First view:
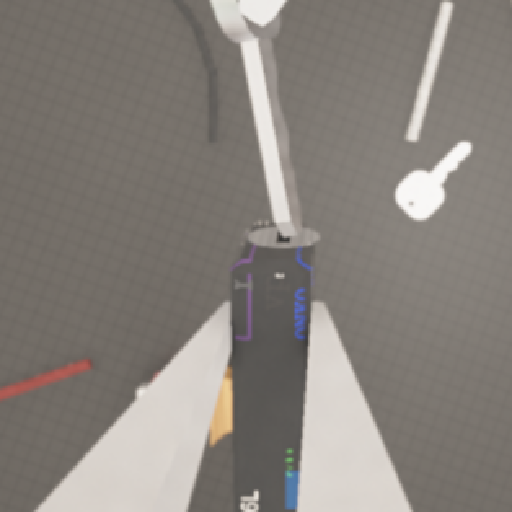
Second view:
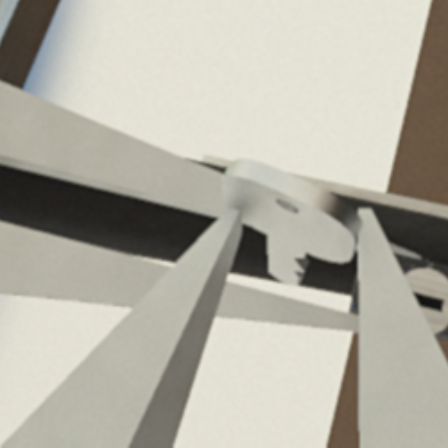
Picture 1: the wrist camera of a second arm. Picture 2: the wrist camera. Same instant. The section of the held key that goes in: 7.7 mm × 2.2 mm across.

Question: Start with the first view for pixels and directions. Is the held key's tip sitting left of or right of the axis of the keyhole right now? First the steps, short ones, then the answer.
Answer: Leading end at [292, 233], keyhole at [283, 236]
Gap along the axis ≈ 9.4 mm
Pushed straight in, it lands at [292, 294]
Its miss has a component of 8.7 px right
Scale that way ≈ 5.89 px/mm
Offset = 8.7 / 5.89 = 1.5 mm
Answer: Right
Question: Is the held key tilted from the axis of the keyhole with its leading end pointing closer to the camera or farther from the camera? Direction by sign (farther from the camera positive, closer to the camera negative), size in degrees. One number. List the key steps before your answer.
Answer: If it were straight, the held key would be seen about 73° from end-on
It's seen about 75° from end-on
Its rear end leans 75 - 73 = 2° farther from the camera, so its leading end points closer to the camera
Answer: -2
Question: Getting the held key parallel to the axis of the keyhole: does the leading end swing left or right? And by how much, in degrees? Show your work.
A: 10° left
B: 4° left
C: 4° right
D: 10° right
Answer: Leading end at [292, 233]
30 mm back along its center line: [255, 32]
If it were straight, that would be at [292, 29]
The difference has a component of 37.7 px left
At about 7.06 px/mm, that's 37.7 / 7.06 = 5.3 mm
Its rear end leans asin(5.3 / 30) = 10° that way, so its leading end points right
Answer: A
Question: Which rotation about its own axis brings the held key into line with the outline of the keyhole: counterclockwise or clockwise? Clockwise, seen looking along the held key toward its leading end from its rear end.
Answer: Counterclockwise
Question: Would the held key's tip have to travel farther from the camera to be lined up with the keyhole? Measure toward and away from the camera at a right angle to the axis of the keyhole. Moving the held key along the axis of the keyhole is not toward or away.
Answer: Yes
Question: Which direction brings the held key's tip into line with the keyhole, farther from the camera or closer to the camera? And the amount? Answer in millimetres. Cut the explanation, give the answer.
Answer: 29.4 mm farther
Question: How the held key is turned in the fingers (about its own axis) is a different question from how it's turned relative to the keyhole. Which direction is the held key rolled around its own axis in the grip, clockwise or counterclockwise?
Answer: Clockwise
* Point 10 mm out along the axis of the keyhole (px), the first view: [283, 185]
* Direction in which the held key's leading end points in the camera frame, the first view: [0.17, 0.98, 0.14]
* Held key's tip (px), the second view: [288, 278]
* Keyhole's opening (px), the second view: [424, 301]
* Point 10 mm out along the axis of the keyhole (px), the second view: [429, 298]
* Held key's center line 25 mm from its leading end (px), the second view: [289, 241]
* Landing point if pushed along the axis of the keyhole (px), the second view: [290, 282]
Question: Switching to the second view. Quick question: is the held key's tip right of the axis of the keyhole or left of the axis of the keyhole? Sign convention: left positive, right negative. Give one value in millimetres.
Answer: 29.2
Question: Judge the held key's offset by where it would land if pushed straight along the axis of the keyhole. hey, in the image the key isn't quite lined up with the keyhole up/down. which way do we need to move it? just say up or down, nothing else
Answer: down
